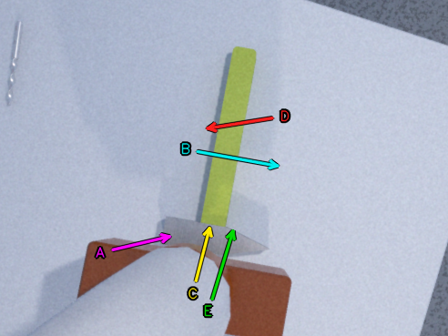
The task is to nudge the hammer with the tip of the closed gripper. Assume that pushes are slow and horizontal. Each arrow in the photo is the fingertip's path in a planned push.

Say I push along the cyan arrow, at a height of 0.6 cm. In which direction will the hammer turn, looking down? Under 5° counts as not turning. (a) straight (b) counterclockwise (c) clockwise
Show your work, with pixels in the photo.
The push goes from (197, 151) to (277, 165).
In the photo, it goes mostly right.
The center of mass is at (209, 226).
The push's line passes above the center of mass.
Pushing right, above the center of mass, turns it clockwise.
Answer: c
